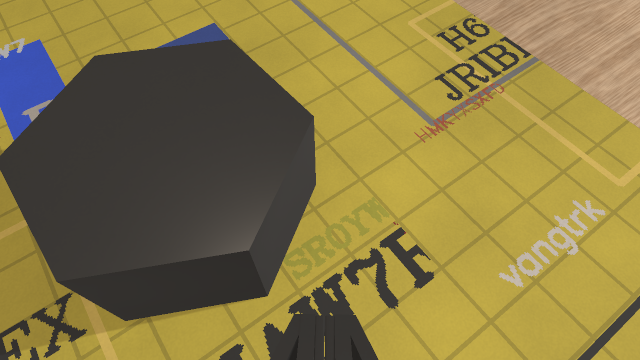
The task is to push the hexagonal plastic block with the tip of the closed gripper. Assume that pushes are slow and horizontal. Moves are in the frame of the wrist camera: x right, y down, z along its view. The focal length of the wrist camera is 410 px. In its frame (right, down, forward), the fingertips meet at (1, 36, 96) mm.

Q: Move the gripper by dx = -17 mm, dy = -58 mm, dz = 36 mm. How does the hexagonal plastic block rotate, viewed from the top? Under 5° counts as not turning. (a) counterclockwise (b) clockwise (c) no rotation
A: a
